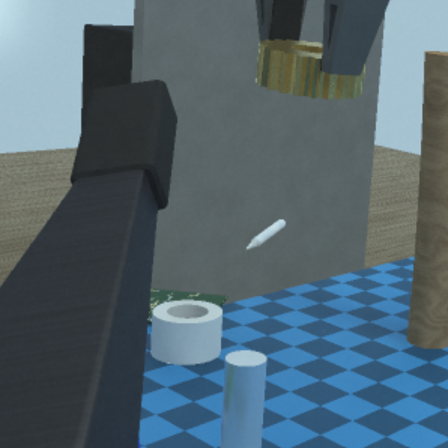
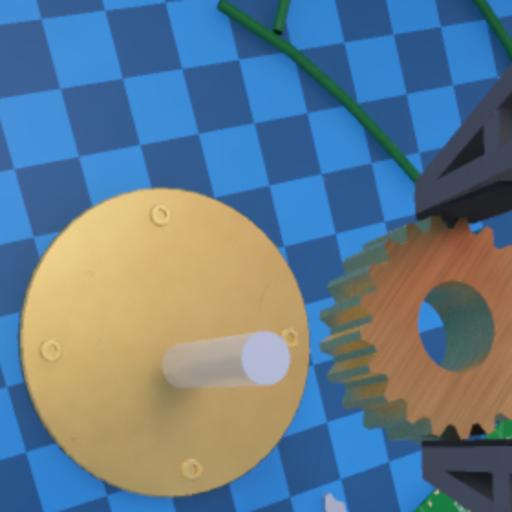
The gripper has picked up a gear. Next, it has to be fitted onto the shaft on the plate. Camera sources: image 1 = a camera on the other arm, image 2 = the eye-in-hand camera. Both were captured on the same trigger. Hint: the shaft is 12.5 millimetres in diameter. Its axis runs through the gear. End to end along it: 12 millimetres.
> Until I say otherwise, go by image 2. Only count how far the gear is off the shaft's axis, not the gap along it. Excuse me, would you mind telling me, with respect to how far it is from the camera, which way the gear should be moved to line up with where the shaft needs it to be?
Farther from the camera
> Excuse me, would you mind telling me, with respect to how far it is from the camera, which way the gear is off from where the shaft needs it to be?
Too near the camera
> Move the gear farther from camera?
Yes
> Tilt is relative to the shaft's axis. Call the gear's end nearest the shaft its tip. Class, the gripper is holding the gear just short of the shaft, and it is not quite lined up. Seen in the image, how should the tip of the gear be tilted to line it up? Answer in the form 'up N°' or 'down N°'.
up 5.4°
